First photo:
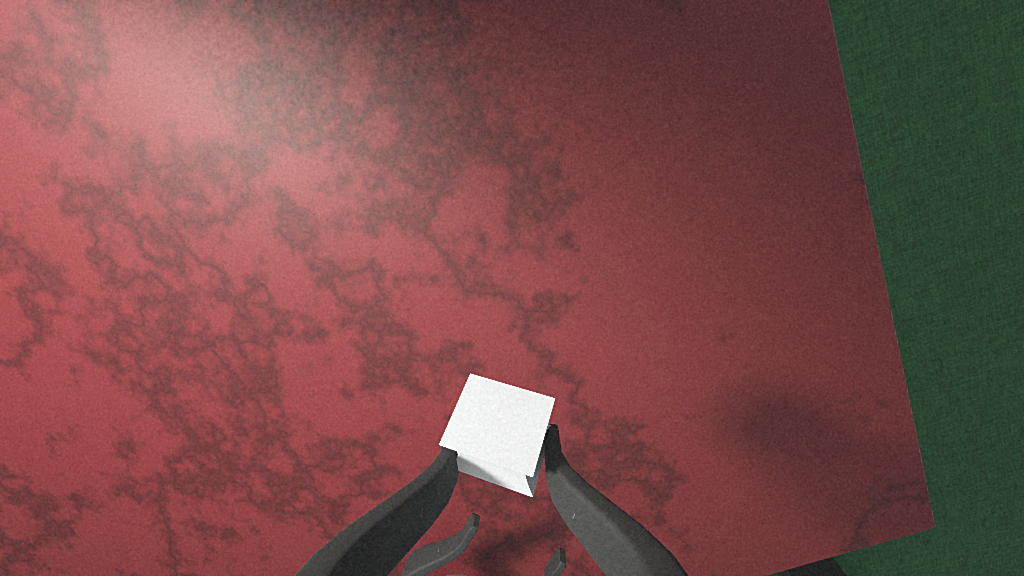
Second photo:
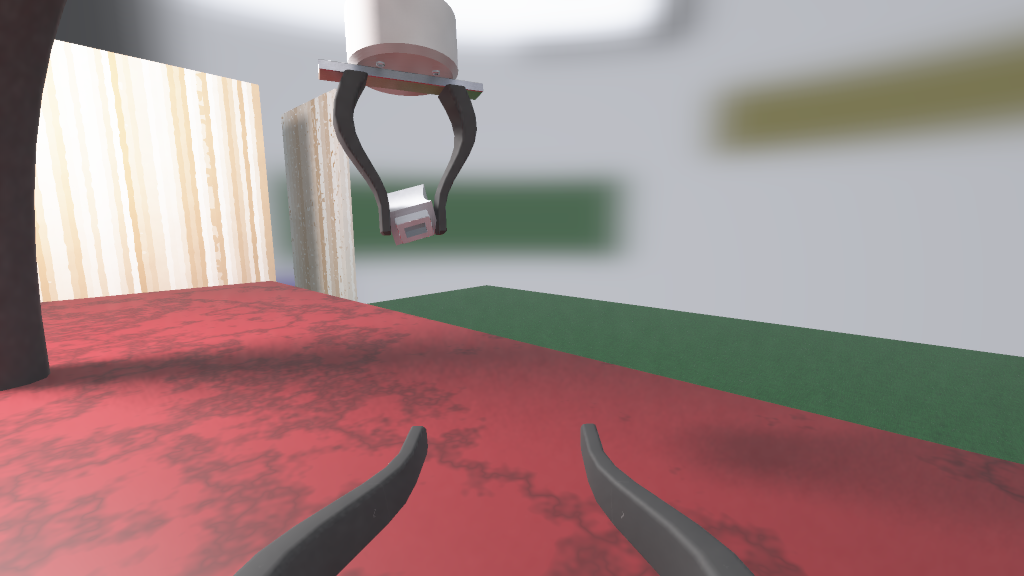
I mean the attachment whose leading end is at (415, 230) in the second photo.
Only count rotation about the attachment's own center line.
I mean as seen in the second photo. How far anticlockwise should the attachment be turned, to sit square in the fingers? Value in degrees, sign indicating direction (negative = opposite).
-19
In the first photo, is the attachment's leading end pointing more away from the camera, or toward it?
away
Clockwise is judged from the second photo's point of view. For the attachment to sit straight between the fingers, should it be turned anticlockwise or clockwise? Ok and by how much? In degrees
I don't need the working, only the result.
clockwise, 19 degrees
